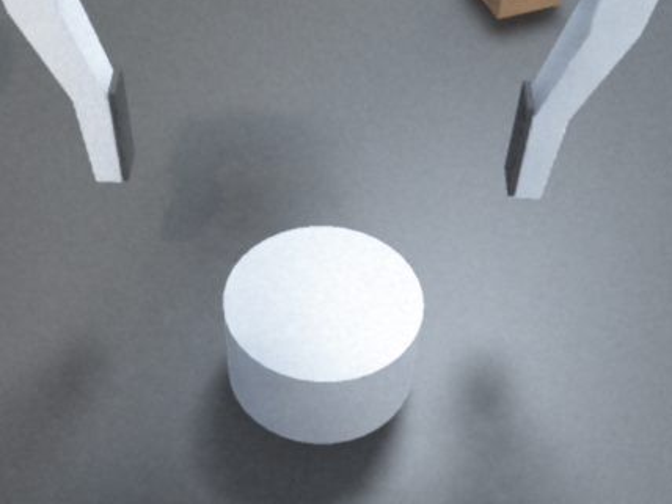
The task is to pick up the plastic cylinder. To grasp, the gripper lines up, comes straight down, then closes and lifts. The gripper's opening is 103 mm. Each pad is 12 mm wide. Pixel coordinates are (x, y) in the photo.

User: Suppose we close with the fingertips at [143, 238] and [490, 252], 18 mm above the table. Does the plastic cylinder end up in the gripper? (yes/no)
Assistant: no
